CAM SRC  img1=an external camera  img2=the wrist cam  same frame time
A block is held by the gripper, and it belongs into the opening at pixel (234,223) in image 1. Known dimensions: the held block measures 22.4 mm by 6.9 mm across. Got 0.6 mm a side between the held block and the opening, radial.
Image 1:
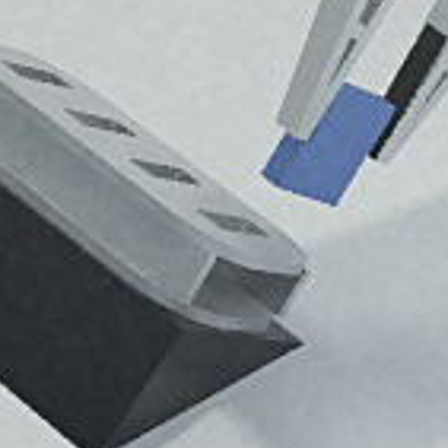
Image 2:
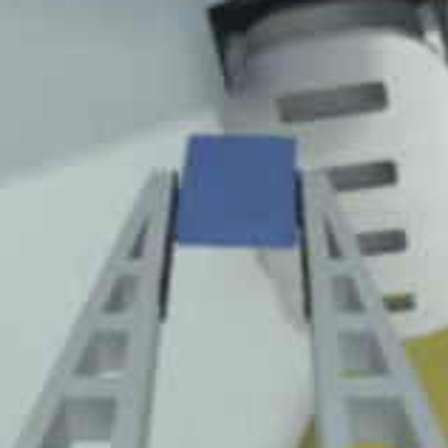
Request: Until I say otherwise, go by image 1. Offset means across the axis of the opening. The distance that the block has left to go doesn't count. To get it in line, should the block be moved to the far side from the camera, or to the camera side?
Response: To the camera side, 17.5 mm.
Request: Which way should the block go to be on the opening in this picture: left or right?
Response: left
